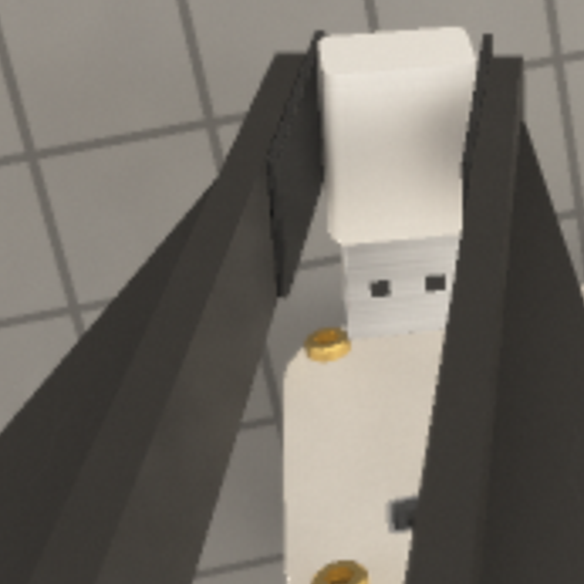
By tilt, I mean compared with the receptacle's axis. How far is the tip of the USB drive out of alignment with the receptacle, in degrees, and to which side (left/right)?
6 degrees, left
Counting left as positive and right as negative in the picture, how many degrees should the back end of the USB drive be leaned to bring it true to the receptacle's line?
6°
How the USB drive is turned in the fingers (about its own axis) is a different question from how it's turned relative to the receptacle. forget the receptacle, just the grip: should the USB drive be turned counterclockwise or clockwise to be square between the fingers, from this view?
clockwise
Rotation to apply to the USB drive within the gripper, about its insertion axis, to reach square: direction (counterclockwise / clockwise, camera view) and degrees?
clockwise, 13°
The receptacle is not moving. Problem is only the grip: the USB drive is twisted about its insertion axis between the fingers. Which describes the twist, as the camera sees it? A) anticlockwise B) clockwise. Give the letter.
A
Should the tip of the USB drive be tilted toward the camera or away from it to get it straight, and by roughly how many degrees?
Toward the camera, 4°
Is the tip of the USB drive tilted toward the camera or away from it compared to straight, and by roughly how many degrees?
Away from the camera, 4°
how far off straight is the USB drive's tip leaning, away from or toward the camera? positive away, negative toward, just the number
+4°
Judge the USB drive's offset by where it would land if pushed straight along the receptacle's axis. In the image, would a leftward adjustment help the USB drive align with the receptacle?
No
